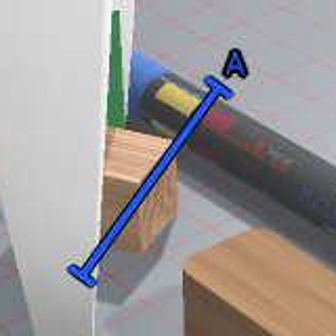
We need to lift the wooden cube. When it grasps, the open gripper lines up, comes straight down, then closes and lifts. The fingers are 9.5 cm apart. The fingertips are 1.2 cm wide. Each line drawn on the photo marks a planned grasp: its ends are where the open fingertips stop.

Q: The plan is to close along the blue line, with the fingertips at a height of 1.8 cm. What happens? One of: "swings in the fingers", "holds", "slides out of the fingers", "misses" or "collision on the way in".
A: holds
